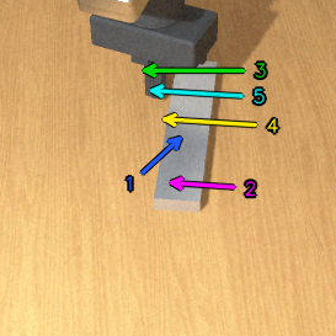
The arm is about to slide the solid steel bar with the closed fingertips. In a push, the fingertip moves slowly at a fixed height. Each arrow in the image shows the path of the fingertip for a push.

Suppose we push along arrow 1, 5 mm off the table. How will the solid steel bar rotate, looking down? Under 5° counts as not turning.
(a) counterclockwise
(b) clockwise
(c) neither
a
